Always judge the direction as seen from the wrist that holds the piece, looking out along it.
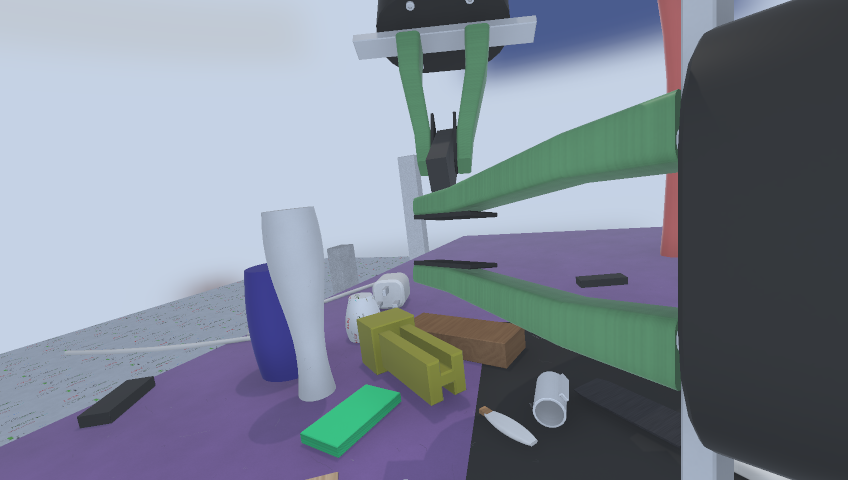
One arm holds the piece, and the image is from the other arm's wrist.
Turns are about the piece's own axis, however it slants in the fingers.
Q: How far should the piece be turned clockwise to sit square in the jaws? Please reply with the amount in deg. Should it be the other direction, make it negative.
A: -5
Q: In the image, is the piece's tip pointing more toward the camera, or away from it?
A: Toward
